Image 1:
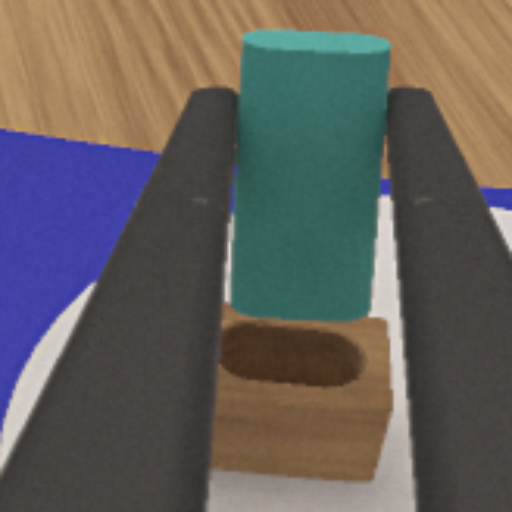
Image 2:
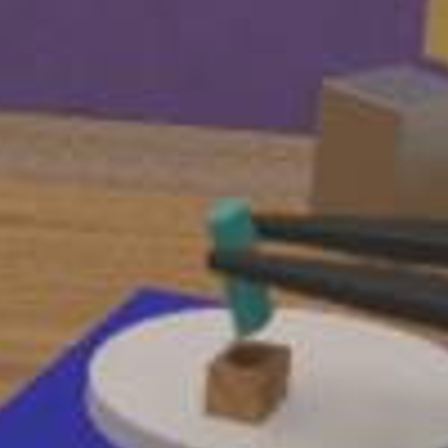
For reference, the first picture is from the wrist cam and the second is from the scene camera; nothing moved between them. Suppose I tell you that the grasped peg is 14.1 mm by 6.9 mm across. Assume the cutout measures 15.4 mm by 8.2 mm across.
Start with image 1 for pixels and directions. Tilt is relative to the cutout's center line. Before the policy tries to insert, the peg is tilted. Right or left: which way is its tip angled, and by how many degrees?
Right, 7 degrees

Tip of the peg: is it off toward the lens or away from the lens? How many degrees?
Toward the lens, 18°

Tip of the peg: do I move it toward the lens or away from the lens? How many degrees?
Away from the lens, 18°

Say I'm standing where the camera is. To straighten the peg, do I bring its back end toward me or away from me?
Toward
